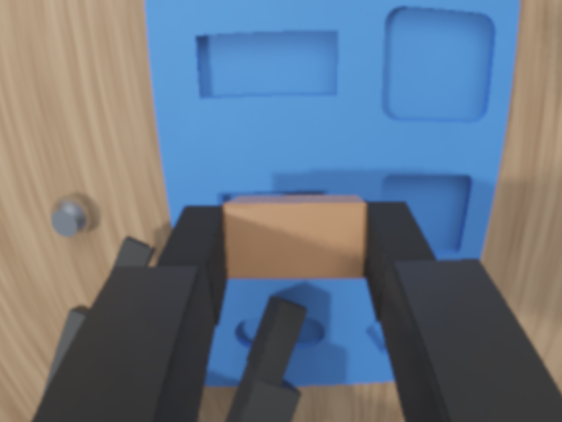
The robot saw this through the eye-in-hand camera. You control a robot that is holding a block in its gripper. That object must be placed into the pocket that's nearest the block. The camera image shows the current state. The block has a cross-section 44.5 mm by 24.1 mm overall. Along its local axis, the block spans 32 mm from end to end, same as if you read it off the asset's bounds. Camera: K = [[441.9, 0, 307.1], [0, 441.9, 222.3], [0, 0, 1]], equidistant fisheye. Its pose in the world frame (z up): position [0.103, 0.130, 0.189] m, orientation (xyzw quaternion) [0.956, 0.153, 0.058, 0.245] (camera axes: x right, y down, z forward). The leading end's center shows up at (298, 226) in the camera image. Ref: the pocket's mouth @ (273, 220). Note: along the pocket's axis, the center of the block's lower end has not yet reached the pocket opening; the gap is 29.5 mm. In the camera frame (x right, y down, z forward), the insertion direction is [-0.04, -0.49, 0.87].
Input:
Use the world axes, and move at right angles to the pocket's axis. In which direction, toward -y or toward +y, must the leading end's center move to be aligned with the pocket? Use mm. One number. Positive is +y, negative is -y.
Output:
-16.0
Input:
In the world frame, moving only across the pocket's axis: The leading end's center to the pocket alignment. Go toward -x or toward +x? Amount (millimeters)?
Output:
6.2 mm -x
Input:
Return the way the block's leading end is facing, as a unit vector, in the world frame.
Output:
[0.16, -0.32, -0.93]
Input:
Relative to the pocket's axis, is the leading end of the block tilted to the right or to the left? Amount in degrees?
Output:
3.7° right
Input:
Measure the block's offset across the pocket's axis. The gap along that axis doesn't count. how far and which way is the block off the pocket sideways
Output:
10.4 mm right
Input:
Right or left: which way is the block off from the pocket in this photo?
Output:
It's off to the right.
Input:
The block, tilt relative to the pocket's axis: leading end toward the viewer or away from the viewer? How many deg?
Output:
20.7° away
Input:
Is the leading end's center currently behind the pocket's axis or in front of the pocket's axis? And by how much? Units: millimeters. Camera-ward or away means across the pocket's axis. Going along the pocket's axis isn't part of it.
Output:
13.7 mm in front
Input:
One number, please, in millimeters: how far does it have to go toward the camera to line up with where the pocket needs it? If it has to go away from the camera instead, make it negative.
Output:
-13.7 mm
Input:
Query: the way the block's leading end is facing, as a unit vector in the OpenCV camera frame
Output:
[0.02, -0.14, 0.99]
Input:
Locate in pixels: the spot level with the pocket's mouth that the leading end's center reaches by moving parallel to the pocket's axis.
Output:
(297, 193)
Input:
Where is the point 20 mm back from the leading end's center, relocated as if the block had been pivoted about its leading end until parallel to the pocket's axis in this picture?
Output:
(299, 255)
